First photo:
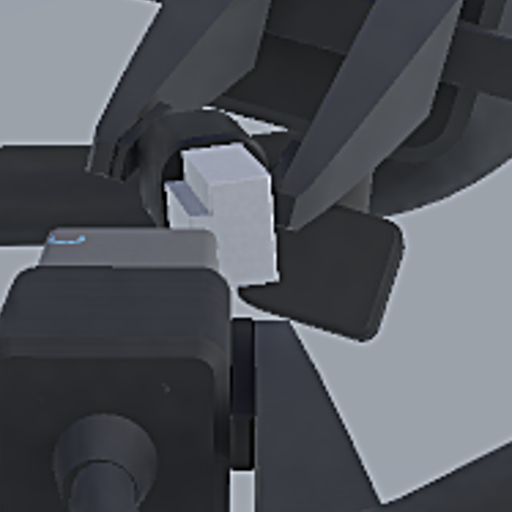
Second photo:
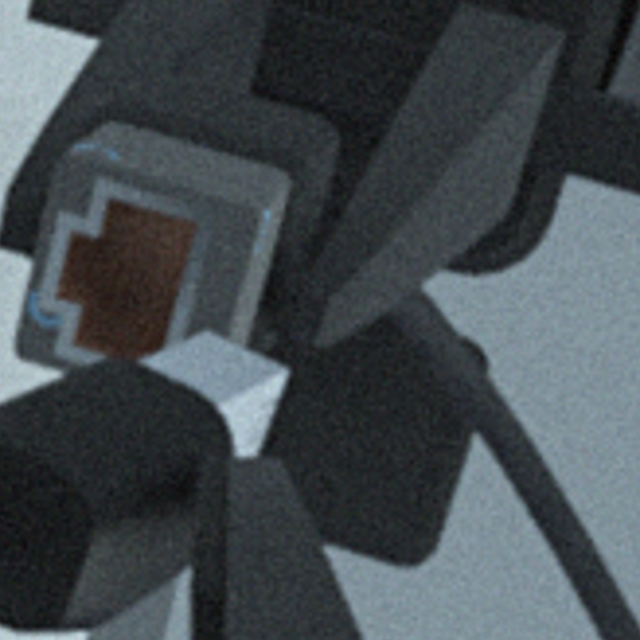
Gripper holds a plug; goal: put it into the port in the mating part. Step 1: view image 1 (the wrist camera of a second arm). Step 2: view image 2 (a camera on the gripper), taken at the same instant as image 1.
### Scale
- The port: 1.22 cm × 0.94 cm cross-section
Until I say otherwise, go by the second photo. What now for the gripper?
Tilt the plug's back end 12° right and 3° down in the image, pivoting on its leading end. Twist it 5° counterclockwise, as seen from its back end. Shift the plug 9.5 mm left and 6.3 mm up in the image. Then slide it straight in.
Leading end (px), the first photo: (243, 233)
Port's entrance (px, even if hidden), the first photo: (133, 312)
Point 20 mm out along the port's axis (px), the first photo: (143, 254)
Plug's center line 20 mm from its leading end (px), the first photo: (206, 186)
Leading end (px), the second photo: (221, 422)
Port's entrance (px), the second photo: (133, 285)
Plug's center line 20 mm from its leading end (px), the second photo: (107, 484)
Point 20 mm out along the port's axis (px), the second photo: (75, 346)
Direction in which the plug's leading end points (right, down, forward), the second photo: [0.41, -0.26, 0.87]
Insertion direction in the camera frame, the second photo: [0.22, -0.32, 0.92]
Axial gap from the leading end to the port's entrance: 14.7 mm
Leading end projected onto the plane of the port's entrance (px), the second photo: (254, 371)
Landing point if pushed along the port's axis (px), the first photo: (243, 275)
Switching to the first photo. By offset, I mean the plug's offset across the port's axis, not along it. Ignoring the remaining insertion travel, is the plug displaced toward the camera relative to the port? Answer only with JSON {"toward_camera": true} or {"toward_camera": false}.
{"toward_camera": true}
